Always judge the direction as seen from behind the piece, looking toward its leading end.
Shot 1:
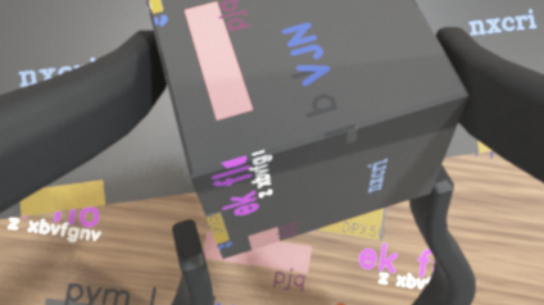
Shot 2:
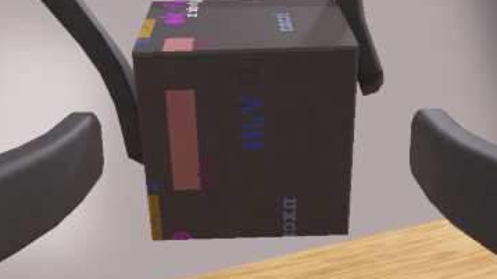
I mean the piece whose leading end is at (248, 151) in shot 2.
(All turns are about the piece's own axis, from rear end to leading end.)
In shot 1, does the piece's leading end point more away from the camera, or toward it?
Away
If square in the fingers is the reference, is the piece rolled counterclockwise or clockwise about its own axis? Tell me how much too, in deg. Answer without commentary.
18 degrees counterclockwise
